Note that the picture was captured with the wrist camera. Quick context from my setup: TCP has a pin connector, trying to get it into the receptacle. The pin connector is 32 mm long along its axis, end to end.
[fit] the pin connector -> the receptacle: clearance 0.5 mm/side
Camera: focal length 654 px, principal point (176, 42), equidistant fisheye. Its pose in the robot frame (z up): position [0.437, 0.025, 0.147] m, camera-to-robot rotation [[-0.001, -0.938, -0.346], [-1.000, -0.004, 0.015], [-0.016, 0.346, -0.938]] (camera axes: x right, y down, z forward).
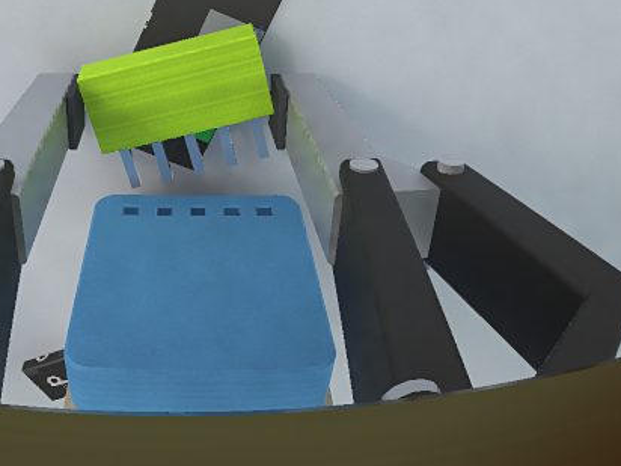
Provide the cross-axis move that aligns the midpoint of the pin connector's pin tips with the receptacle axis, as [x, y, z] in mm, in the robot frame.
[0.0, 0.6, 7.7]
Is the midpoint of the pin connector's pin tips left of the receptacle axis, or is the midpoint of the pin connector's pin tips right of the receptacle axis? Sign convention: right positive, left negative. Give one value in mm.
0
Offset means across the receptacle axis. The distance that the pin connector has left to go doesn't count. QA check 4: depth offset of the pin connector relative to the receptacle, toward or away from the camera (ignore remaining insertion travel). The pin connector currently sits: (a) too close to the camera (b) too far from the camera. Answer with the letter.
b
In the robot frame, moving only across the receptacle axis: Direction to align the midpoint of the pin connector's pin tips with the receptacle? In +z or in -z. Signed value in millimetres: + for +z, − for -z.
8
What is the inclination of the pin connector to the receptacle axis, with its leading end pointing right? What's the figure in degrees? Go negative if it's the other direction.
15
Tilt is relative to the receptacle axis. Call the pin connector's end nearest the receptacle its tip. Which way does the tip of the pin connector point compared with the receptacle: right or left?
Right
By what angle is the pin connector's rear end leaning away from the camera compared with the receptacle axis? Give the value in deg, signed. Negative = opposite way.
1
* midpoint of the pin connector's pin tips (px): (200, 170)
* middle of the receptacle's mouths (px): (197, 210)
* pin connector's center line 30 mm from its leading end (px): (167, 59)
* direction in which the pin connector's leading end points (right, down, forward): [0.26, 0.91, 0.31]
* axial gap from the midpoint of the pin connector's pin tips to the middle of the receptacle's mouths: 6 mm
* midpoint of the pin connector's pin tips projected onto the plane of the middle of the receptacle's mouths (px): (199, 192)
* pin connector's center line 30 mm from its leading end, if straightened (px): (201, 56)
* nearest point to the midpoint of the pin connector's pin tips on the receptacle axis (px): (198, 188)
